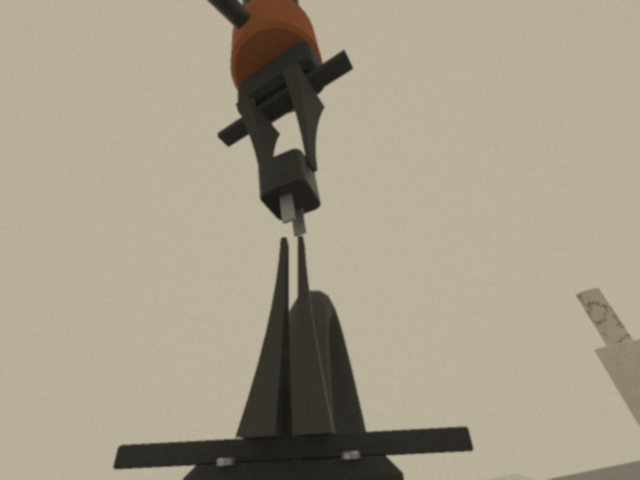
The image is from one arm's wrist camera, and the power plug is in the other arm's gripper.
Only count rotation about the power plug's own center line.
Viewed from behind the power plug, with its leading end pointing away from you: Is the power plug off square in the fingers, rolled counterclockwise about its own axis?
Yes
